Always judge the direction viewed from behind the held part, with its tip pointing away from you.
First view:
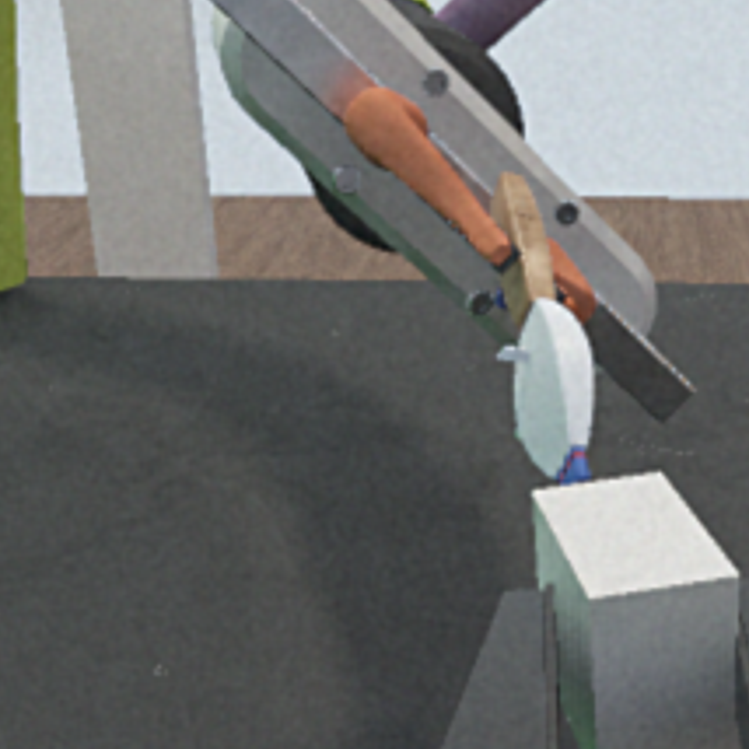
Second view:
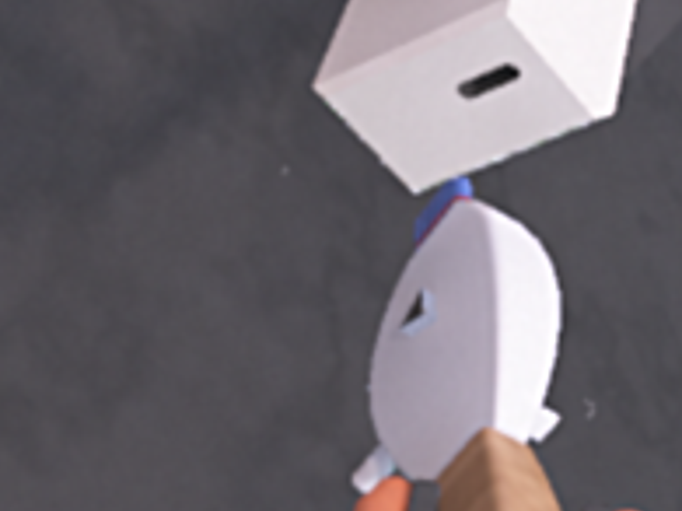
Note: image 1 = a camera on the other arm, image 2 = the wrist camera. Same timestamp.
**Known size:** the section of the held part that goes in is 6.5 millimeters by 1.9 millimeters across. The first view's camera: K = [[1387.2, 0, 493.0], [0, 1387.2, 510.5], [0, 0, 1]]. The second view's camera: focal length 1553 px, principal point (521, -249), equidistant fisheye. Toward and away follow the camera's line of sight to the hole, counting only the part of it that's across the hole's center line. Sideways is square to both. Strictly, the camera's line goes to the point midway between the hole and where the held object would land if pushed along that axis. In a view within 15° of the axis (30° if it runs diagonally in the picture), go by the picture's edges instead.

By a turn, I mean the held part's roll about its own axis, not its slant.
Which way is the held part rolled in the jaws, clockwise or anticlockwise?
Clockwise
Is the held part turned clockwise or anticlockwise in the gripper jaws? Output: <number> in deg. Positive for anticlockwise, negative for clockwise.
-29
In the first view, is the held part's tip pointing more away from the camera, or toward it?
Toward
